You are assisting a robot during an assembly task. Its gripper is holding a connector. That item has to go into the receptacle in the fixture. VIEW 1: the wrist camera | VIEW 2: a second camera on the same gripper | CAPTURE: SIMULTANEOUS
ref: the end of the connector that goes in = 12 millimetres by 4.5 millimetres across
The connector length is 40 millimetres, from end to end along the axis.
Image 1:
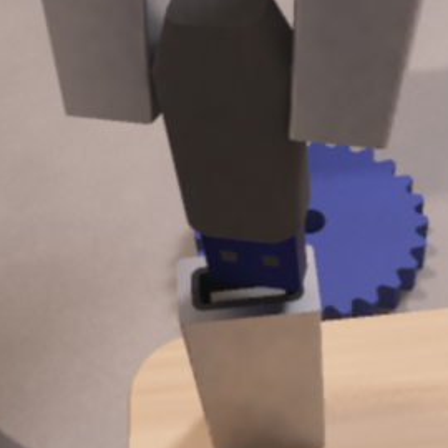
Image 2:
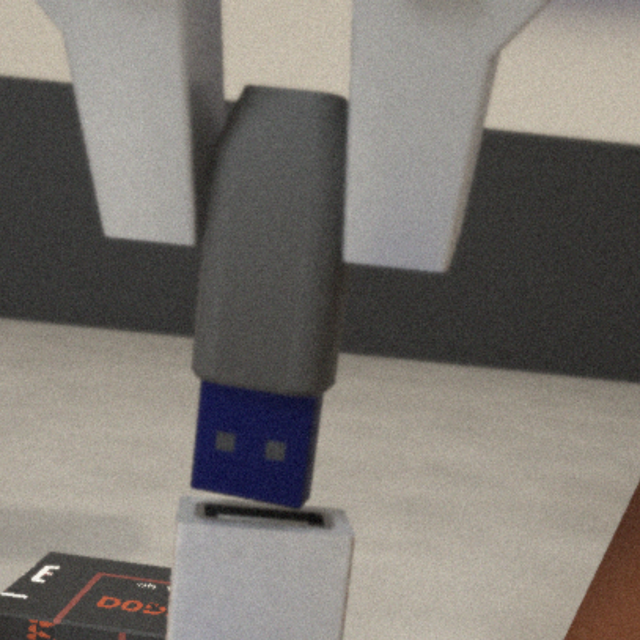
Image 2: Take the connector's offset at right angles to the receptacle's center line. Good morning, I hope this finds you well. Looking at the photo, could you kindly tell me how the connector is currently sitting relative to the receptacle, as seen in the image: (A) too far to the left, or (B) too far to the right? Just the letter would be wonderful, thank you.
A
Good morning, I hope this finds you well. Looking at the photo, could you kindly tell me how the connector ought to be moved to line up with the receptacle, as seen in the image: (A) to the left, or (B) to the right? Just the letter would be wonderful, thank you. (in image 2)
B
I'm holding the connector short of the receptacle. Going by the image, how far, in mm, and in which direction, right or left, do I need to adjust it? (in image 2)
1.7 mm, right
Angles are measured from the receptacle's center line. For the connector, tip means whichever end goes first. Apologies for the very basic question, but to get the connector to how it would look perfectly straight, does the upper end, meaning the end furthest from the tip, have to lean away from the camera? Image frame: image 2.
Yes
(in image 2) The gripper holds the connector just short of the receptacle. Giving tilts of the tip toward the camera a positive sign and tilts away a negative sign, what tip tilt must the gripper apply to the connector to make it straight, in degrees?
+3°
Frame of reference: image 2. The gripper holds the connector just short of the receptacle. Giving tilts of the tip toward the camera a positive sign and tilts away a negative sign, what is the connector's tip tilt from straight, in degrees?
-3°
